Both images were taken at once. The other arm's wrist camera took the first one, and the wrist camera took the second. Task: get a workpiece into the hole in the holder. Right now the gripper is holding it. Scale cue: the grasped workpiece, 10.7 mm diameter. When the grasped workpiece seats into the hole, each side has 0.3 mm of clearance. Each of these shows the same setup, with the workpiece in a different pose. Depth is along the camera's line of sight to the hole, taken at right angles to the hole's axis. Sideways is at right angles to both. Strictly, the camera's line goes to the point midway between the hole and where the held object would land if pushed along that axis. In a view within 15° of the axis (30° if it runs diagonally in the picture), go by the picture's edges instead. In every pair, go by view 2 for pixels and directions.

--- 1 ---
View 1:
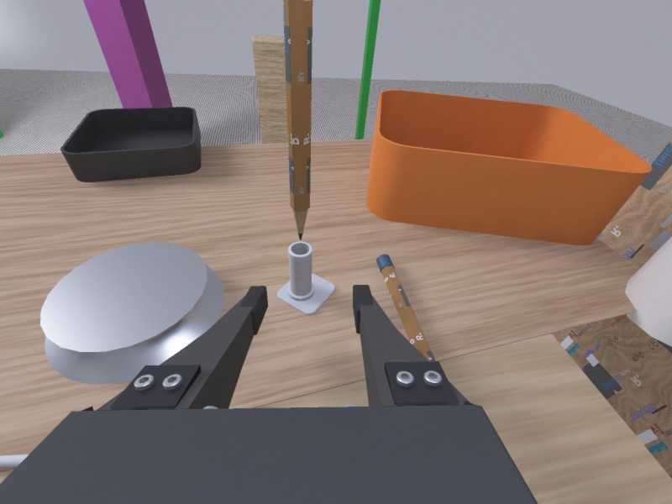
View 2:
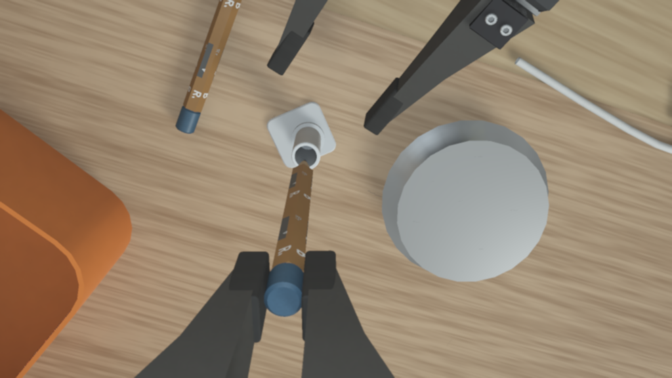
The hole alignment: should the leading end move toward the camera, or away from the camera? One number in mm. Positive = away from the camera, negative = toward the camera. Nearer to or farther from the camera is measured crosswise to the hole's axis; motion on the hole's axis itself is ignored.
-0.1
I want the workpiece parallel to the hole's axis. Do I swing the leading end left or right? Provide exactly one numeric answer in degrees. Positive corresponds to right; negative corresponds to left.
-0.1
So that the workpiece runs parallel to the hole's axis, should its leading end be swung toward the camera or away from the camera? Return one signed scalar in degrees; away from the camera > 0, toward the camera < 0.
0.0
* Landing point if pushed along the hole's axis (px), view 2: [305, 156]
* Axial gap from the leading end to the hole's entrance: 7.0 mm

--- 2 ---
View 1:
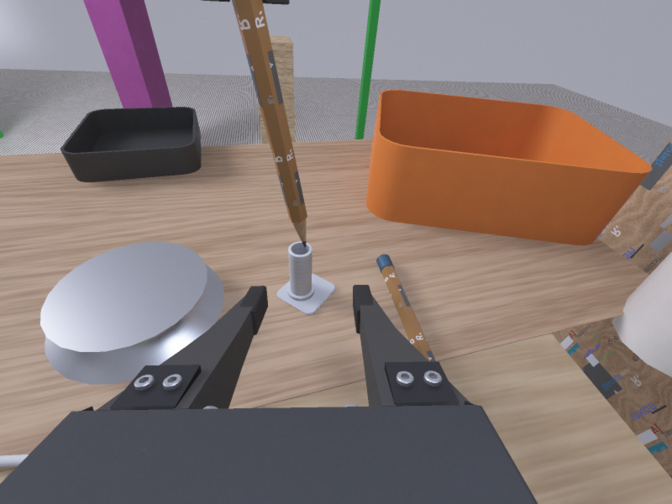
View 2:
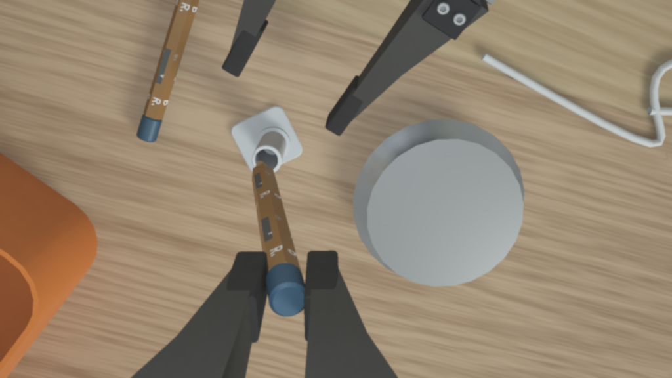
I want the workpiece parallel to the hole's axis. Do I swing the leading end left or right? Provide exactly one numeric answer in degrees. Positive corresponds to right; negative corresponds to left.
9.9
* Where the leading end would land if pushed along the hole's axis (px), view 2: [259, 160]
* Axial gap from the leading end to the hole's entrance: 0.2 mm
